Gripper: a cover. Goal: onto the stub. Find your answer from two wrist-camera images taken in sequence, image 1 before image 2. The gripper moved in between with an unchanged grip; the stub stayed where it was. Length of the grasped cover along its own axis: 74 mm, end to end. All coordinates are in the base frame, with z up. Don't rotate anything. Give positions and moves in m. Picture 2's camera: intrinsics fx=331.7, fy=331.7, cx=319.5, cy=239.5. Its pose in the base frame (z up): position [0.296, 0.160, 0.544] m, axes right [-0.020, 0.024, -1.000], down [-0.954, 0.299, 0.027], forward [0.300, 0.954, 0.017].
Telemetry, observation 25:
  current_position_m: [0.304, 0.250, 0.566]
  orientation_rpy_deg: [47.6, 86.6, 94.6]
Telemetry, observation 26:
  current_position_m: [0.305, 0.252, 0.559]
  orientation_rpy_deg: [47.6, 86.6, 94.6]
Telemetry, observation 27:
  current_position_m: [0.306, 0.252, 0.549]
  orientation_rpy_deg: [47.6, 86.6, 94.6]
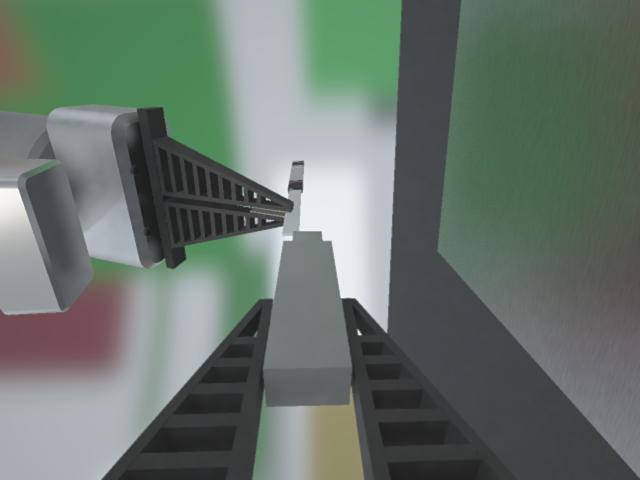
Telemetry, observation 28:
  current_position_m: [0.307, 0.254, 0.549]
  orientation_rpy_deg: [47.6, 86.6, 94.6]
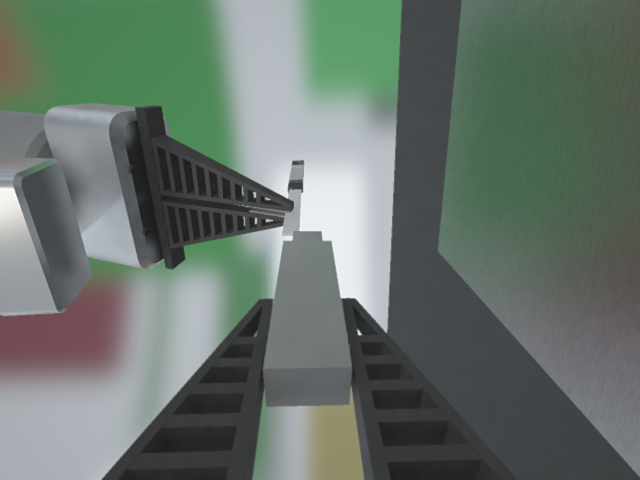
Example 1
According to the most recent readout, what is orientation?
[47.6, 86.6, 94.6]
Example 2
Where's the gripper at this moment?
[0.307, 0.254, 0.549]
